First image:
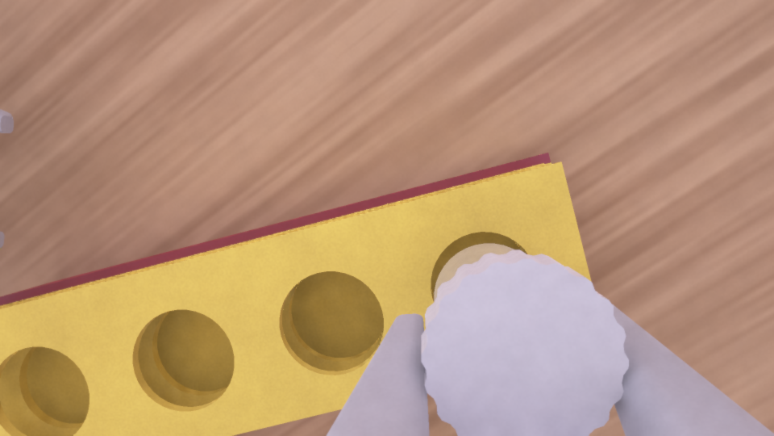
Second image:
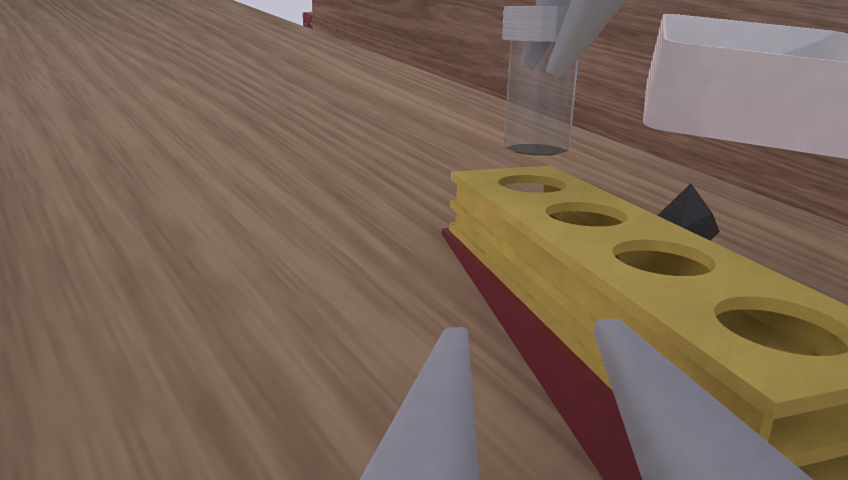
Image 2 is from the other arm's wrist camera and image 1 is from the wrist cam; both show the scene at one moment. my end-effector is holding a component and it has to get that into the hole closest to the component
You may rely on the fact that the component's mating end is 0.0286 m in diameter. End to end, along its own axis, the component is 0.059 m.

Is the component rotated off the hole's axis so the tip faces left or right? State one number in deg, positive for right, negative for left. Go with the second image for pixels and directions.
0.0
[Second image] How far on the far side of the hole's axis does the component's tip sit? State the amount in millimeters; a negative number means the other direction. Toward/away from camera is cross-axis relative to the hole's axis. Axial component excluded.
-0.4
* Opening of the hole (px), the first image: (484, 285)
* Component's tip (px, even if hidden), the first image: (488, 296)
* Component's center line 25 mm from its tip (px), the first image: (500, 317)
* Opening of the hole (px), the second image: (532, 183)
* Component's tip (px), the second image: (536, 149)
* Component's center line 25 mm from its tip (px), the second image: (540, 91)
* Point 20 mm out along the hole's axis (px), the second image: (535, 139)
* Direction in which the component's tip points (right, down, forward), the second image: [-0.02, 0.94, 0.35]
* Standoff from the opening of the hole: 15.7 mm
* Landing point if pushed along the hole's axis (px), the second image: (533, 183)
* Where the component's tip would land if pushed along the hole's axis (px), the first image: (482, 286)
